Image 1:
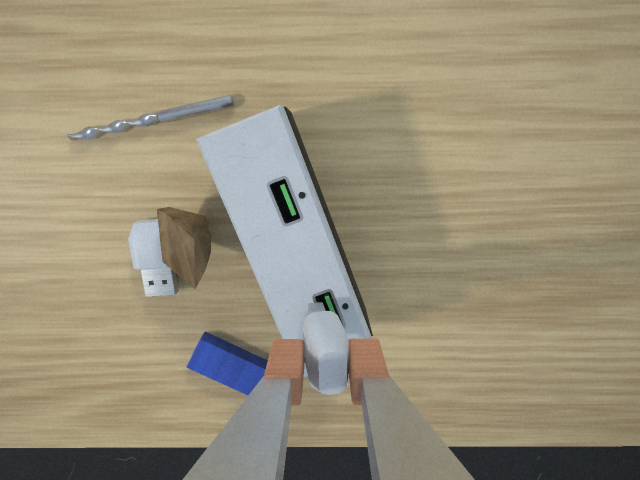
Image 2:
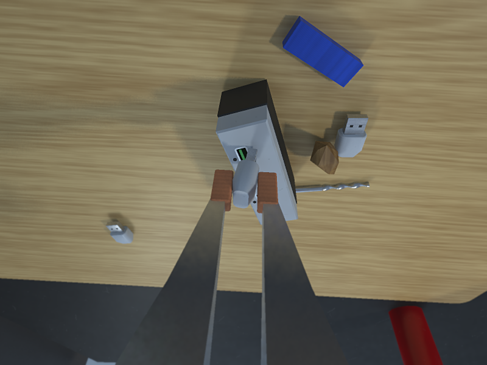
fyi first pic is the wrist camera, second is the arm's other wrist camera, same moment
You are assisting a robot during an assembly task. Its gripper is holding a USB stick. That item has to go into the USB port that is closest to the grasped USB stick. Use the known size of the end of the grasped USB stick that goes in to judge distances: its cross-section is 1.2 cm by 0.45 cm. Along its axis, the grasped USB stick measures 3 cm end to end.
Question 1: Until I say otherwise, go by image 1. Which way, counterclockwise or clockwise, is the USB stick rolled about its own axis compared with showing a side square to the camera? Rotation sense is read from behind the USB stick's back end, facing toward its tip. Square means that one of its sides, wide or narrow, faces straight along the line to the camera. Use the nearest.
Clockwise
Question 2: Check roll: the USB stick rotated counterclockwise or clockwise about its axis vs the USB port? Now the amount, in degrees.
20° clockwise
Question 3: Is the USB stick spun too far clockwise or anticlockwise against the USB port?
clockwise
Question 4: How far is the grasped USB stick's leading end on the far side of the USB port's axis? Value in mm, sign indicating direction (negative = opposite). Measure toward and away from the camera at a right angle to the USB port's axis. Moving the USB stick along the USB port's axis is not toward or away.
2.1
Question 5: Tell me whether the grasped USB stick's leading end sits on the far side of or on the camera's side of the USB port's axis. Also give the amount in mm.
2.1 mm to the far side
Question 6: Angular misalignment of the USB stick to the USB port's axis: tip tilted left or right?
Left
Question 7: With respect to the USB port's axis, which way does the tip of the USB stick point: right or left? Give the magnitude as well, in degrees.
9° left
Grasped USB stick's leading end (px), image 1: x=315, y=320
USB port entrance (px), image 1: x=329, y=311
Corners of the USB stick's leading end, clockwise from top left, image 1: x=307, y=302, x=322, y=301, x=323, y=337, x=308, y=339
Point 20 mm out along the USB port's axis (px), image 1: x=330, y=341
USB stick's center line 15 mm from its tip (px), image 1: x=323, y=344
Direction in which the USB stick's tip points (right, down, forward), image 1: [-0.15, -0.24, 0.96]
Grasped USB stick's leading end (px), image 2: x=252, y=157
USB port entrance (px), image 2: x=244, y=157
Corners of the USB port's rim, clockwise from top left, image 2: x=236, y=149, x=245, y=147, x=252, y=164, x=243, y=166
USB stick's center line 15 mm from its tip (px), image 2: x=247, y=177
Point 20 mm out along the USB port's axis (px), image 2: x=242, y=185
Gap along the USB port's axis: 1.9 mm
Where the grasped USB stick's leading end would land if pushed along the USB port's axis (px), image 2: x=252, y=154
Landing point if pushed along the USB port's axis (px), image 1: x=315, y=318
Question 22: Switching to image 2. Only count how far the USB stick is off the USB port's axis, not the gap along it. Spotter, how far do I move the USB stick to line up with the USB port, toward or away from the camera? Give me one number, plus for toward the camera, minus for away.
-2.0 mm
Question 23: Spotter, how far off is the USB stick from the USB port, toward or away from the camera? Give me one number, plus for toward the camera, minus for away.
+2.0 mm
